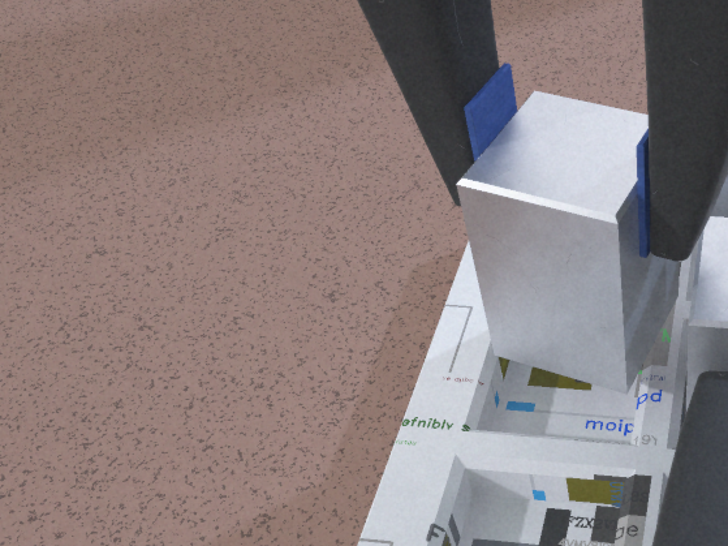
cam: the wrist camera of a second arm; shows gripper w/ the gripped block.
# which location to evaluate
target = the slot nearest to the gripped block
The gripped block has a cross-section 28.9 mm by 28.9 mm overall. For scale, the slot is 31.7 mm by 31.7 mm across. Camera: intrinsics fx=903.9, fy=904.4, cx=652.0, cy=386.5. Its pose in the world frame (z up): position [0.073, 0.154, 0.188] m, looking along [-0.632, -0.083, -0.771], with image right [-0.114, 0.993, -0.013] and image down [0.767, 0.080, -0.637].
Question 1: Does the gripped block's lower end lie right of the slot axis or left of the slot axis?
right
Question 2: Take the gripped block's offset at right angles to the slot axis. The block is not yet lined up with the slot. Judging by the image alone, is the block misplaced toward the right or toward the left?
Toward the right
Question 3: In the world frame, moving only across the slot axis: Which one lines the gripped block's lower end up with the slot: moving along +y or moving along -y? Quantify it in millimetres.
-y, 5 mm
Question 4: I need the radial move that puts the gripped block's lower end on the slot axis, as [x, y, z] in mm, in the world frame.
[5.1, -4.8, 0.0]
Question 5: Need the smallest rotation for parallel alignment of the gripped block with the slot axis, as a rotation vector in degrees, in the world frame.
[0, 0, 0]
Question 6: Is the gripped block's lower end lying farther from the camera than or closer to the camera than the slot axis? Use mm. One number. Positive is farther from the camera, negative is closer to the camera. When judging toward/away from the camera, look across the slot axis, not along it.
4
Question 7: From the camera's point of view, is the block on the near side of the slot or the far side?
The far side.
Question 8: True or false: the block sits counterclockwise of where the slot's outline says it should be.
False.
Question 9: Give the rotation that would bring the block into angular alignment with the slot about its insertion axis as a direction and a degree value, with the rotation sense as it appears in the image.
anticlockwise 14.7 deg
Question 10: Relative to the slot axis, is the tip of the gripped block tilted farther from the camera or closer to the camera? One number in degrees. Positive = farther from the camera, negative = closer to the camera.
0.0
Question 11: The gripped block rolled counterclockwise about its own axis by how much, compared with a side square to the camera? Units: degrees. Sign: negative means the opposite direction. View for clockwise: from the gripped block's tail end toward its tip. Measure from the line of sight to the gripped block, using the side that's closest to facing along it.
-27.8
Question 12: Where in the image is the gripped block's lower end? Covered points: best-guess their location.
(589, 327)
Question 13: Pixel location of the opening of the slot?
(565, 370)
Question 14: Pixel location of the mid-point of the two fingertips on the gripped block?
(580, 213)
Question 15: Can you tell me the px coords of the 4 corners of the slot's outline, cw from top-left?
(508, 311), (648, 322), (630, 437), (474, 424)
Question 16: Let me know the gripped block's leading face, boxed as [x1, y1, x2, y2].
[500, 269, 673, 392]
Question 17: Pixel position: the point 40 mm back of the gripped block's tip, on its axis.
(573, 168)
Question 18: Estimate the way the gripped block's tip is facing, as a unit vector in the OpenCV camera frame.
[0.01, 0.64, 0.77]
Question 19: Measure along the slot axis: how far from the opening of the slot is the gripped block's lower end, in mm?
9 mm
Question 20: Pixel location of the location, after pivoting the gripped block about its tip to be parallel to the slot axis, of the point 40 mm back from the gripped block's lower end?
(573, 168)
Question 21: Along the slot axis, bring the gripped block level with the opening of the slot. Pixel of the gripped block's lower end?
(591, 354)
